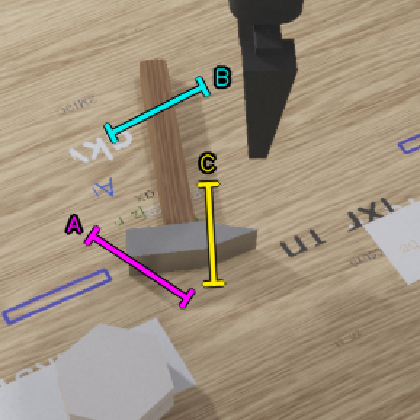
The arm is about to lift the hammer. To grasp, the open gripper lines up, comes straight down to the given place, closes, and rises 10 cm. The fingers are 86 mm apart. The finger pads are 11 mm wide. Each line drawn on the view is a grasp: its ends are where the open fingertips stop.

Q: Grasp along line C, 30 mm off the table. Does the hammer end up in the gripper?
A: No
